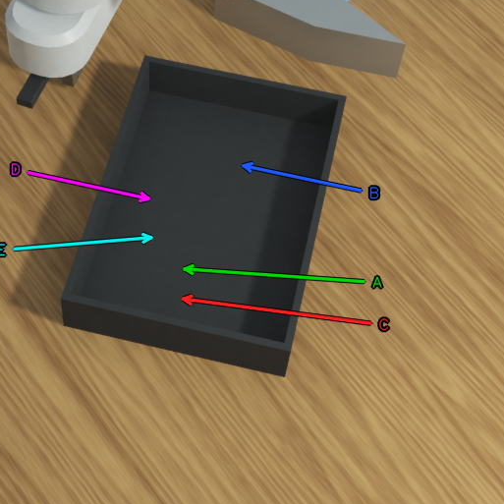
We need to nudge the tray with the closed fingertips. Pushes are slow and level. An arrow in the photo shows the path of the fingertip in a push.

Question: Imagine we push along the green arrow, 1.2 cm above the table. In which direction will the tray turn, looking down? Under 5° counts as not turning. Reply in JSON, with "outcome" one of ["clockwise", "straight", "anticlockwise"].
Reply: {"outcome": "clockwise"}
